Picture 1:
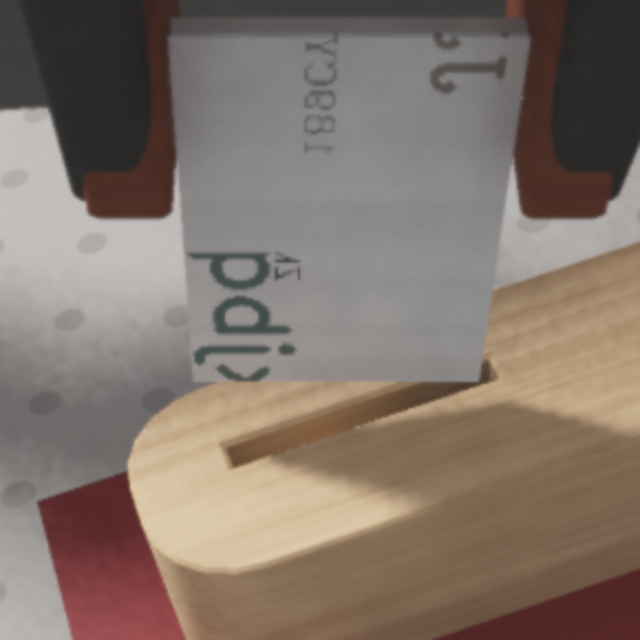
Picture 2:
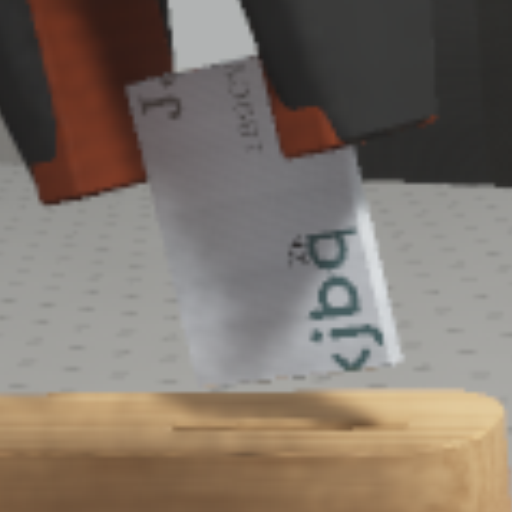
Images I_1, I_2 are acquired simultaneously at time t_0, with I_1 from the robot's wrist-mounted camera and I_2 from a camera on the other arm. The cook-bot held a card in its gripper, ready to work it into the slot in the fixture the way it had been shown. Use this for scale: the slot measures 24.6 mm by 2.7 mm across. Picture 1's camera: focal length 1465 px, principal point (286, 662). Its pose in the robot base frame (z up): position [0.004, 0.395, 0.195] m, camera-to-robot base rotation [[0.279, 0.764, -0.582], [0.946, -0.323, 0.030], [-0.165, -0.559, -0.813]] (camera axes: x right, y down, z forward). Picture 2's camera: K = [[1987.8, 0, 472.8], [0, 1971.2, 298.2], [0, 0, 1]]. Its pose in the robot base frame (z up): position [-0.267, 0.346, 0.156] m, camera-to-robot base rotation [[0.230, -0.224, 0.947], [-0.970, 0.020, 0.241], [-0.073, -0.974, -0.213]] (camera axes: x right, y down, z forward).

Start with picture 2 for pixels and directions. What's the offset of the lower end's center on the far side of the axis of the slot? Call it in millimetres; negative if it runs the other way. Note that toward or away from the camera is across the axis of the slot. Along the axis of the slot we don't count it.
0

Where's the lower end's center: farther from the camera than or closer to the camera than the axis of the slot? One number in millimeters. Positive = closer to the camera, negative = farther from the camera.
0

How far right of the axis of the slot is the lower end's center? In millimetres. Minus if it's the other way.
2

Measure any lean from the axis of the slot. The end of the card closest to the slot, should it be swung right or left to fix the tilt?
It should be swung left.

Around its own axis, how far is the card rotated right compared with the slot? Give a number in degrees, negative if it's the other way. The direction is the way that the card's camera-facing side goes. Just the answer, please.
-16

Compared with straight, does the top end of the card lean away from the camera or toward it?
away

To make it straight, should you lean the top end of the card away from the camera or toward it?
toward
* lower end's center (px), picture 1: (335, 375)
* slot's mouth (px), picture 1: (361, 410)
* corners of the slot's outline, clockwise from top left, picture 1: (224, 444), (488, 355), (499, 375), (232, 465)
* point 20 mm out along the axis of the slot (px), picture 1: (329, 227)
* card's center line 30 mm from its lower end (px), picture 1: (347, 52)
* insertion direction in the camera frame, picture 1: [0.17, 0.56, 0.81]
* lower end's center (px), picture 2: (297, 375)
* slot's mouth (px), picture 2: (286, 425)
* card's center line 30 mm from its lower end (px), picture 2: (228, 82)
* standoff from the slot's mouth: 5 mm
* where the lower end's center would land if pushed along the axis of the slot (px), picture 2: (302, 424)
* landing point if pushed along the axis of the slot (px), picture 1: (343, 416)

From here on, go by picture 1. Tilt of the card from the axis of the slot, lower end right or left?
left

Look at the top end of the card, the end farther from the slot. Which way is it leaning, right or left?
Right
